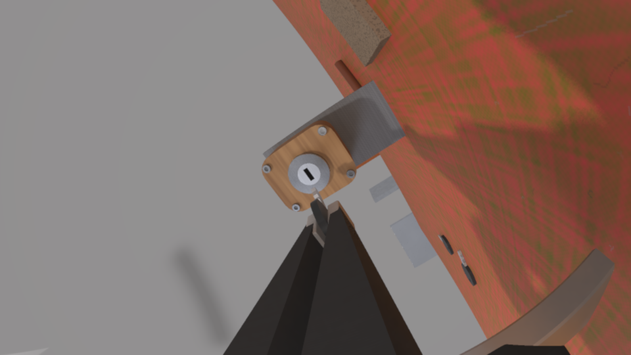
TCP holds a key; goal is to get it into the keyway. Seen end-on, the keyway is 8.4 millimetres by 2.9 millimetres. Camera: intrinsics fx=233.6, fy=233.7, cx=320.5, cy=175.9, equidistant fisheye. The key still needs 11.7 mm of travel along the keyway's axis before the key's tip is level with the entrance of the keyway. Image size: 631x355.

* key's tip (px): x=314, y=189
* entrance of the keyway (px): x=308, y=174
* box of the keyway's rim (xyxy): [303, 167, 314, 181]
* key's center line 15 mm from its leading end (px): x=320, y=204
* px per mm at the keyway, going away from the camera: 1.6
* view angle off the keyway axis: 19°
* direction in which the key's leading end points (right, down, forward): [-0.25, -0.49, 0.83]
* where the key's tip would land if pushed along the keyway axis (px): x=315, y=182
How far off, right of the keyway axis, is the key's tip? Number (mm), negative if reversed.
4.5
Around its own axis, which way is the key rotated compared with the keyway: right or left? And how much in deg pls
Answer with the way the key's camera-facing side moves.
1° right
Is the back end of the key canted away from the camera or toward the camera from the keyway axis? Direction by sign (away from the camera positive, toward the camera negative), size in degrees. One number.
9
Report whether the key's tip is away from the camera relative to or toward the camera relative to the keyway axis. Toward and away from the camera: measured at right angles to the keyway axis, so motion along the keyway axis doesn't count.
away
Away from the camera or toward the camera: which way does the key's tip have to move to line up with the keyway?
toward
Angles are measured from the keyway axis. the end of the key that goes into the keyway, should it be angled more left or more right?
right
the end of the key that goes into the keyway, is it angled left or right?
left
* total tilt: 20°
